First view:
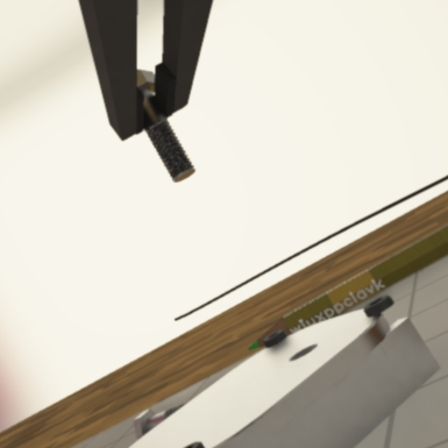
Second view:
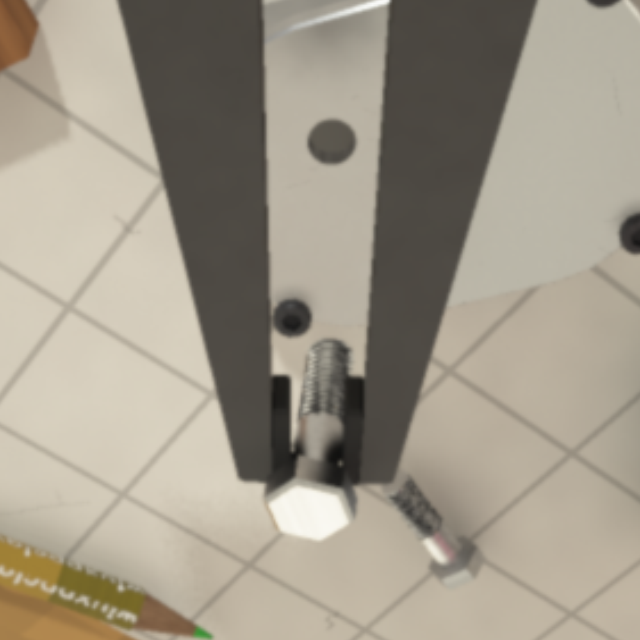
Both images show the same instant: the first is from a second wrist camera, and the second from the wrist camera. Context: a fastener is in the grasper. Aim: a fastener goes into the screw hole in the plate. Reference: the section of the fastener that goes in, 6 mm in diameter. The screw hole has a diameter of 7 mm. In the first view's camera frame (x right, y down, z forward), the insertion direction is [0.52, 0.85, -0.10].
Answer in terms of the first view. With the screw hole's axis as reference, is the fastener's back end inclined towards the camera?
No

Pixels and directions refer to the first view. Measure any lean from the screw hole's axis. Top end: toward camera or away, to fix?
toward

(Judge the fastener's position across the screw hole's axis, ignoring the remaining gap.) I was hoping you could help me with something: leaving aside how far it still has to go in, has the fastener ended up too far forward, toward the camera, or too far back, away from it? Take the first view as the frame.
back

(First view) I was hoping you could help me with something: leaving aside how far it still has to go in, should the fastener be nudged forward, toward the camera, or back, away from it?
forward

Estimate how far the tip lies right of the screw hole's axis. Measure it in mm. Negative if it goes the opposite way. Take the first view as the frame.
-1.7

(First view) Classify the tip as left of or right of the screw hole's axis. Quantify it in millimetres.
Left, 1.7 mm

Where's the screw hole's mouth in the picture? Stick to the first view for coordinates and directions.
[303, 352]

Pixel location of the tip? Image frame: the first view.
[184, 176]

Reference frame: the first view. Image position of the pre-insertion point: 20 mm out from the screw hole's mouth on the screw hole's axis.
[252, 270]

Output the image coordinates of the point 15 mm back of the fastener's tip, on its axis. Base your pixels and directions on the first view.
[153, 120]

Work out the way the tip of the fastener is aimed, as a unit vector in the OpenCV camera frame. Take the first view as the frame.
[0.45, 0.86, -0.25]

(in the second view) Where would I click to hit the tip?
[330, 354]

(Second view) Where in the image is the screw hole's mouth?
[331, 142]

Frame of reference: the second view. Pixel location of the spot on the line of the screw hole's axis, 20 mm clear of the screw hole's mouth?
[331, 215]

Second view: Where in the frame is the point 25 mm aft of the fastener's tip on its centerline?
[309, 506]

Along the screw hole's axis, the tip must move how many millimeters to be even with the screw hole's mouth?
45.2 mm

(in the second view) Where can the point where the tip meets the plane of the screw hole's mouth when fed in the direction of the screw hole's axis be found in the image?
[332, 172]

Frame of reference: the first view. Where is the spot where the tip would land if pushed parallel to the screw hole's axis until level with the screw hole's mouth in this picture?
[294, 353]

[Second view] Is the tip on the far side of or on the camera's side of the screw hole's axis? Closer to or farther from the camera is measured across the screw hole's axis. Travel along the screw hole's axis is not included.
Far side

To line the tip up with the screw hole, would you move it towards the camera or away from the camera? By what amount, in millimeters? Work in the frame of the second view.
Towards, 4.6 mm
